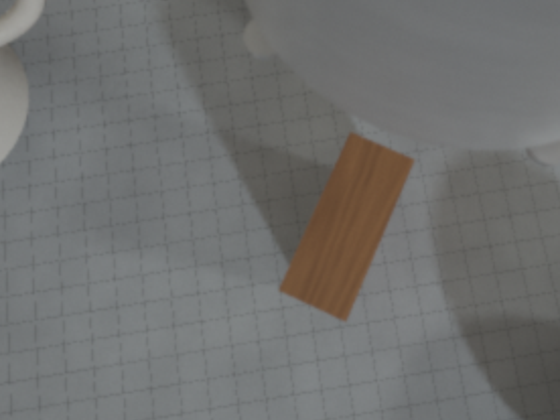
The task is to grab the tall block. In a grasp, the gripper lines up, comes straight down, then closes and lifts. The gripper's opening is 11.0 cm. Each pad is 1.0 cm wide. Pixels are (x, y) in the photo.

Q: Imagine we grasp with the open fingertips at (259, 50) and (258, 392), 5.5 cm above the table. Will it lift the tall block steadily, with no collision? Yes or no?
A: No
